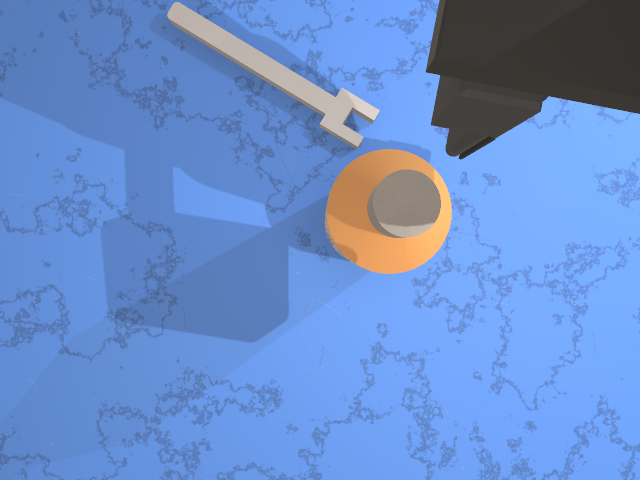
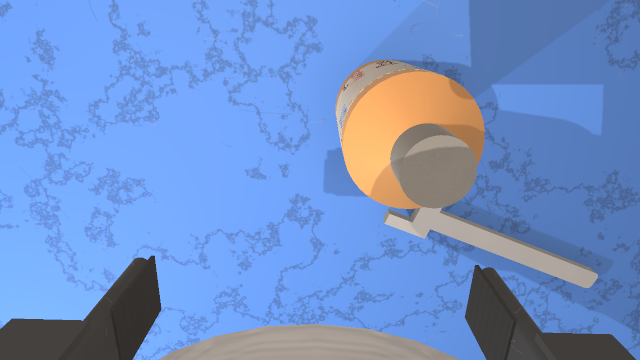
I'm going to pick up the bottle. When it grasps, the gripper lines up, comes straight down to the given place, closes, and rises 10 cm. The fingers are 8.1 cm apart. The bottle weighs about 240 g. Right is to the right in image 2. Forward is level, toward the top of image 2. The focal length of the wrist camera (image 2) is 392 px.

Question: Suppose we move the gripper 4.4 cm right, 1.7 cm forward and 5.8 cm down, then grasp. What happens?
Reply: It's held firmly, and lifts cleanly.

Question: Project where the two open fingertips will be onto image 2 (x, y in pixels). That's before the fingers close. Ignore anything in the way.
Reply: (325, 156) and (535, 163)

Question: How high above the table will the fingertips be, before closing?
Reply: 12.2 cm

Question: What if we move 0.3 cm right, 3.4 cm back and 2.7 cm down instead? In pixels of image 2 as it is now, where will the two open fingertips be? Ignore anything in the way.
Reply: (210, 320) and (438, 326)

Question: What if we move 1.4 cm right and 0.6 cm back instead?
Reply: (216, 301) and (520, 309)

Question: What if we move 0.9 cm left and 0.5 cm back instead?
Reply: (126, 299) and (432, 307)

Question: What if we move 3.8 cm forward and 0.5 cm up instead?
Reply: (124, 147) and (500, 159)
